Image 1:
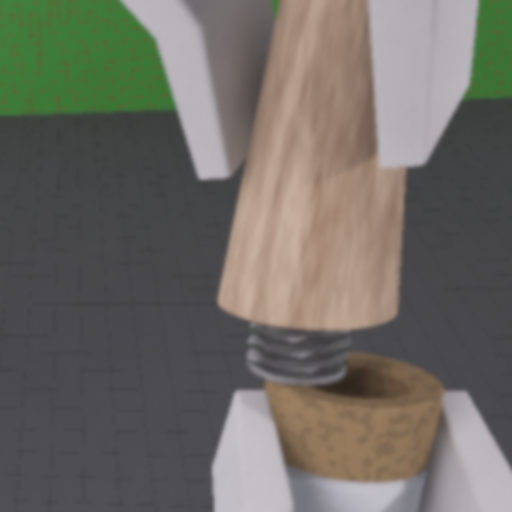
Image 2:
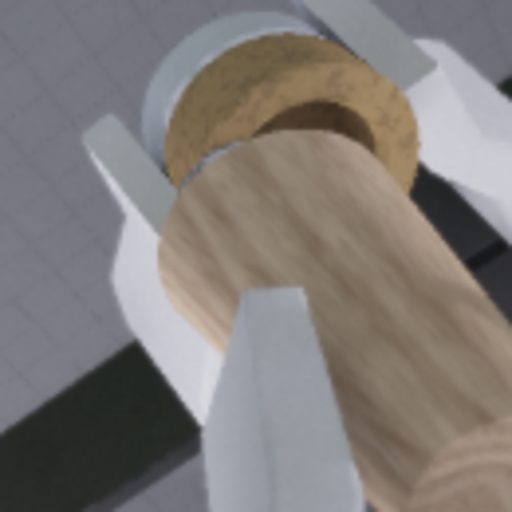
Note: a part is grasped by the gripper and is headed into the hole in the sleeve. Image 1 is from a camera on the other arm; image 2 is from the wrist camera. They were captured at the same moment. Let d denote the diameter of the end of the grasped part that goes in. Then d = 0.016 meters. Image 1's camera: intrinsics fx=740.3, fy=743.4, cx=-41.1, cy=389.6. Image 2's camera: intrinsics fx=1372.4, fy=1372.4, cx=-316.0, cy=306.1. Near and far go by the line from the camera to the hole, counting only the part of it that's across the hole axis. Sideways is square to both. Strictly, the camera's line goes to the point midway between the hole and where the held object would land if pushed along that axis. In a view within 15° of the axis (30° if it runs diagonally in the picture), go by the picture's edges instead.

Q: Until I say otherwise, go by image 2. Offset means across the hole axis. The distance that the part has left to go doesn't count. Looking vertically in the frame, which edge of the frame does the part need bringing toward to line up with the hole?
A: The top edge

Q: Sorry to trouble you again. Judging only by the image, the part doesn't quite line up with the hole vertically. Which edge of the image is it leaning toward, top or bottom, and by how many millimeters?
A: Bottom, 7.9 mm

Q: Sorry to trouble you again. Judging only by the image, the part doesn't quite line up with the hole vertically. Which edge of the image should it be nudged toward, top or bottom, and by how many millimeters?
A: Top, 7.9 mm

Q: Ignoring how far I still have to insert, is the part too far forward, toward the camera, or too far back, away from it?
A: It's too far forward.
